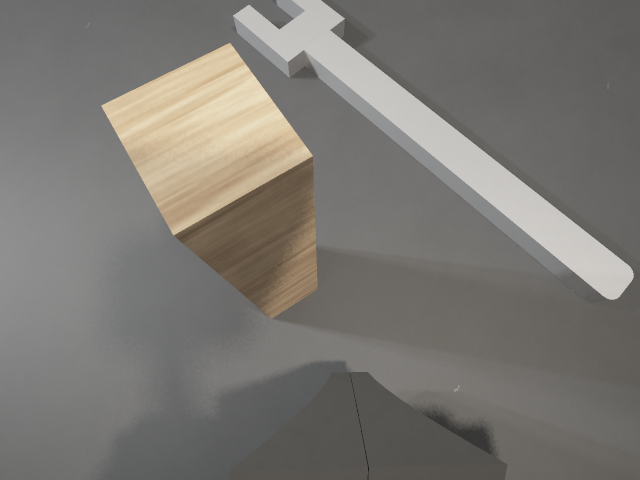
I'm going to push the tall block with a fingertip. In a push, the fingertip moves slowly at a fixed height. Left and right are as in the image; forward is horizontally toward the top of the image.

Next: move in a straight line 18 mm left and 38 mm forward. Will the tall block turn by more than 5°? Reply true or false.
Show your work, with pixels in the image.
The push goes from (349, 390) to (299, 284).
In the image, it goes mostly up.
The center of mass is at (259, 239). Projected to the push's height, it's at (274, 270).
The push's line passes right of the center of mass.
Pushing up, right of the center of mass, turns it counterclockwise.
Answer: true
